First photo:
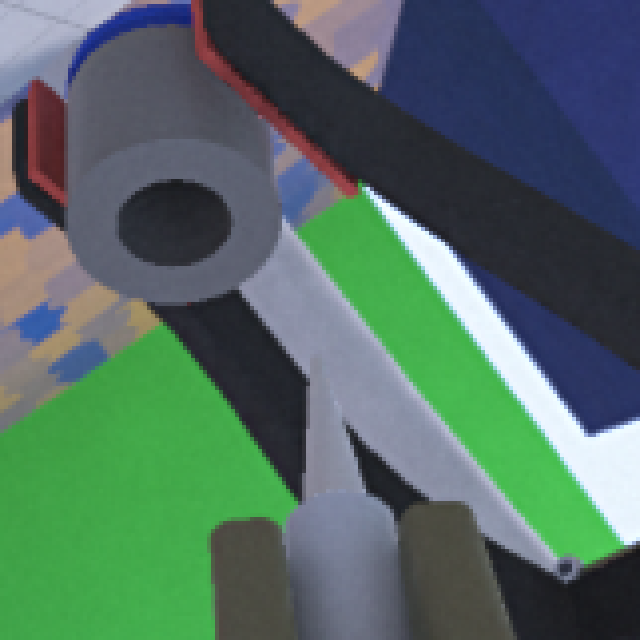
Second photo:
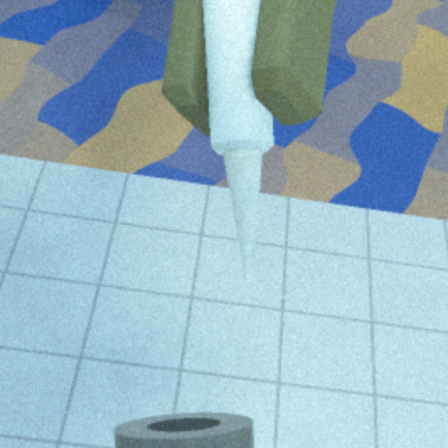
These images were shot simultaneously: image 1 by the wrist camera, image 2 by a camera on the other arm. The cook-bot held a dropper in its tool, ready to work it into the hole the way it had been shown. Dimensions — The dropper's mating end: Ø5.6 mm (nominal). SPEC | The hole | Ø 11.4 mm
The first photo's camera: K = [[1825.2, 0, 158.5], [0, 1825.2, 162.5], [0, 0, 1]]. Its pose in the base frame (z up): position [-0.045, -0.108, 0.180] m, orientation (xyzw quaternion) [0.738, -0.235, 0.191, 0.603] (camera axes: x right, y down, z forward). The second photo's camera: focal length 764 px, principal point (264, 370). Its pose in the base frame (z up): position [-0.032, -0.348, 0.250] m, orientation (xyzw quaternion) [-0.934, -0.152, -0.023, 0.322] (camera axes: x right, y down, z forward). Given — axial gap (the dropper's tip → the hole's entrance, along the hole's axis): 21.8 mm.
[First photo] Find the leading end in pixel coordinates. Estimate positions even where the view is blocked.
(316, 359)
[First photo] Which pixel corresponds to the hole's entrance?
(174, 224)
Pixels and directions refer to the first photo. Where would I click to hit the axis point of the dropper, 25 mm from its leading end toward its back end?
(347, 587)
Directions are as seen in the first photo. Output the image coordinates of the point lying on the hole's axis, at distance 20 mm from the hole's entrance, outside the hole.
(183, 369)
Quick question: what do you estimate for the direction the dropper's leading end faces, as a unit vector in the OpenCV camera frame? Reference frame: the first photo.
[-0.03, -0.63, 0.78]
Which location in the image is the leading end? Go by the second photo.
(249, 279)
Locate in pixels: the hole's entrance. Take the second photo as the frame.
(184, 424)
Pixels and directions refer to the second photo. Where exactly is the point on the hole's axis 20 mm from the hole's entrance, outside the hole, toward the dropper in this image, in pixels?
(176, 294)
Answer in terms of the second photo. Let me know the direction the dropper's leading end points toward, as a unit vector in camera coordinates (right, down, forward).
[0.05, 0.99, 0.11]
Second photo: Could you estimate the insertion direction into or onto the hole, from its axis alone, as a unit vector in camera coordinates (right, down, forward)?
[0.04, 0.99, 0.12]
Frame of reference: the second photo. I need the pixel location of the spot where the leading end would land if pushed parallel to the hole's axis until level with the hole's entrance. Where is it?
(256, 426)
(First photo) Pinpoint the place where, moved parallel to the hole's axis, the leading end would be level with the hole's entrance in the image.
(293, 201)
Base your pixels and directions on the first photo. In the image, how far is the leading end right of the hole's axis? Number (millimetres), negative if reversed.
12
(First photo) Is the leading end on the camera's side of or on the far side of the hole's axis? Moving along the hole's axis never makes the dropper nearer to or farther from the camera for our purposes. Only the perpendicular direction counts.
Camera's side
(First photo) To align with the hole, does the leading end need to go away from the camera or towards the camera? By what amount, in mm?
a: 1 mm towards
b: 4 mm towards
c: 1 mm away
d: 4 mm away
c
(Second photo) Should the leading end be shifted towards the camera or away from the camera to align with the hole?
Away
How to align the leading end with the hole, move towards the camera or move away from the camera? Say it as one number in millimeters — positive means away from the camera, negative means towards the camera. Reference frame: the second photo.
5
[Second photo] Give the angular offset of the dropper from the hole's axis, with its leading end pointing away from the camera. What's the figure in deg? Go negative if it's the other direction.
0
